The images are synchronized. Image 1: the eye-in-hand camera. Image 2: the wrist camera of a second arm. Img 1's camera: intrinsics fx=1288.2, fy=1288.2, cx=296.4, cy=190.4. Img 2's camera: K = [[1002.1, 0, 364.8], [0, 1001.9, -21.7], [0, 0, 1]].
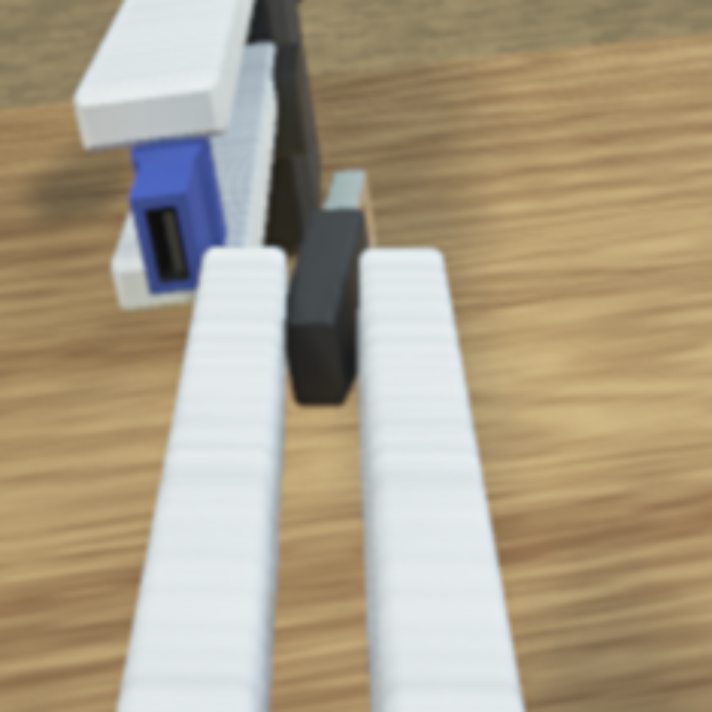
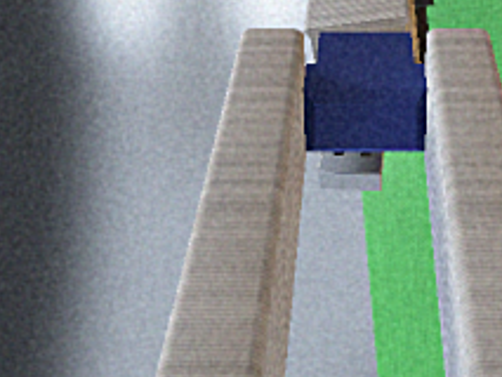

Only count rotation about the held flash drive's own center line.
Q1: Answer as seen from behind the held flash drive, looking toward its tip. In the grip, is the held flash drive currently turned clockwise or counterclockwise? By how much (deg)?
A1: 8° counterclockwise
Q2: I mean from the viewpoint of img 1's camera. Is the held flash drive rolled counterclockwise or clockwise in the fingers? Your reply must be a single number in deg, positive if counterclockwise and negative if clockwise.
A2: 8
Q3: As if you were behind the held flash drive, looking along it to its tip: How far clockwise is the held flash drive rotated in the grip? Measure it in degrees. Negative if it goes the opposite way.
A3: -8
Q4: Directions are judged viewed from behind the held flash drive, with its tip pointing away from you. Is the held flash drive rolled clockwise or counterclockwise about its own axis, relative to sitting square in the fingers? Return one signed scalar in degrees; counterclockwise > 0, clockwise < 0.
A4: 8
